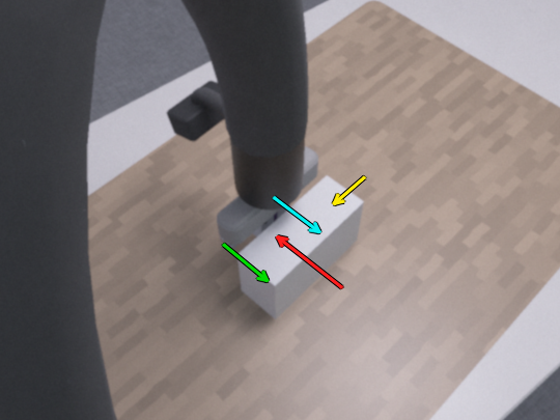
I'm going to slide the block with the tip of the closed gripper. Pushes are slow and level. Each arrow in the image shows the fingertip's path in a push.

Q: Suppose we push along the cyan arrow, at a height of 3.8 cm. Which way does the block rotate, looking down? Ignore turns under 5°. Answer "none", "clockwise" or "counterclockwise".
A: clockwise

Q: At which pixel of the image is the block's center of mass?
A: (301, 247)

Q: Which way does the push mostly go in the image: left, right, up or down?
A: right

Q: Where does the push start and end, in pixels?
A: From (274, 197) to (319, 231)
